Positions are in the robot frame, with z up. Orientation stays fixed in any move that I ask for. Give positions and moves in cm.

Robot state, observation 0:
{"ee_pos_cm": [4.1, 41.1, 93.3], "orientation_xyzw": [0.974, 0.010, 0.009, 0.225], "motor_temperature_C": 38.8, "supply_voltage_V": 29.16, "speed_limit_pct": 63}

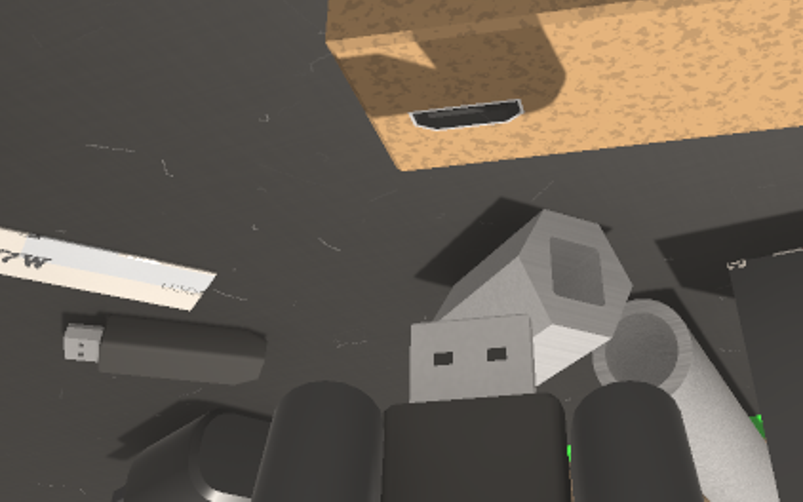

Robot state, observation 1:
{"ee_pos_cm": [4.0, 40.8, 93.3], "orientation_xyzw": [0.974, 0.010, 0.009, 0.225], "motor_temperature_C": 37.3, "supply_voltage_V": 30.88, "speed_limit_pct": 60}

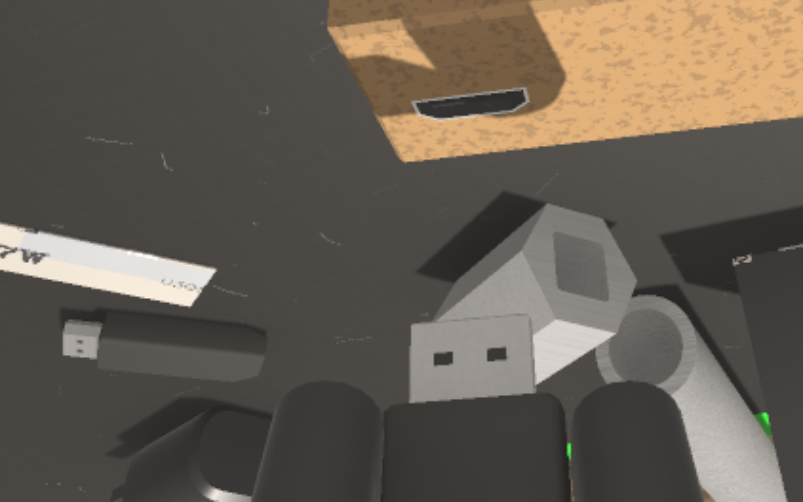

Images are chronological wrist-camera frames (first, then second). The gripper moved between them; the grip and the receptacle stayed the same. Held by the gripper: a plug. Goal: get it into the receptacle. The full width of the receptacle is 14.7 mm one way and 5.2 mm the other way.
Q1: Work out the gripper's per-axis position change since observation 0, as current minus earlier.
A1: [-0.1, -0.3, 0.0]

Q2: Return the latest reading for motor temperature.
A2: 37.3 C
